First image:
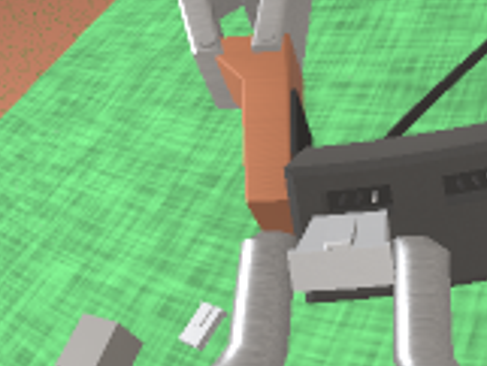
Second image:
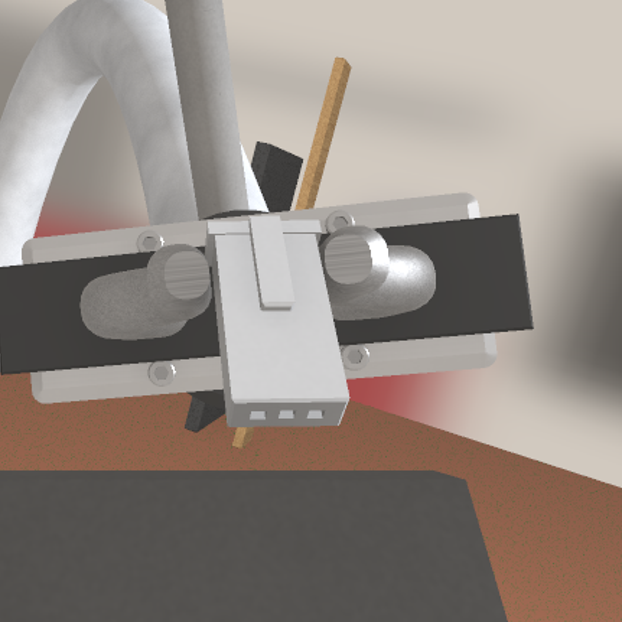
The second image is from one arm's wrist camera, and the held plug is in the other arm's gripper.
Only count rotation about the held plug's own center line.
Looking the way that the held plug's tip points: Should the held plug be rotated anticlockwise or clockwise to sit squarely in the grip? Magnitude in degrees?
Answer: 7° clockwise
